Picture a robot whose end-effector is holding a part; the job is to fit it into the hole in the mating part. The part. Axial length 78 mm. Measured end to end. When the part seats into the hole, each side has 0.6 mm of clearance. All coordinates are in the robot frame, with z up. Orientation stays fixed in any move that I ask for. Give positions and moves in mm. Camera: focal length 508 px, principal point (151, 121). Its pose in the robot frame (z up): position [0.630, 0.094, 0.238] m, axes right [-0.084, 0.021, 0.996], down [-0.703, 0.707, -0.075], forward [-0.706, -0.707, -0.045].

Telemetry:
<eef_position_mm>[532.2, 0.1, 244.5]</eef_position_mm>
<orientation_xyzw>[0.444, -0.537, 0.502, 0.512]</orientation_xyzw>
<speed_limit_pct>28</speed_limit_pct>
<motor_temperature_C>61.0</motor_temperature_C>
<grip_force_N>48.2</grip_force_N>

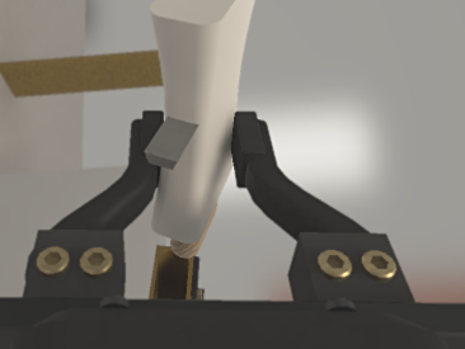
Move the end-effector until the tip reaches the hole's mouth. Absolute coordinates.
[522.0, 12.3, 236.4]

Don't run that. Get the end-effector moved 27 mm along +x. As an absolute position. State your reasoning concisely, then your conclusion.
Now at [532.2, 0.1, 244.5]
Move by [27.0, 0.0, 0.0]
x: 532.2 + 27.0 = 559.2
y: 0.1 + 0.0 = 0.1
z: 244.5 + 0.0 = 244.5
Answer: [559.2, 0.1, 244.5]
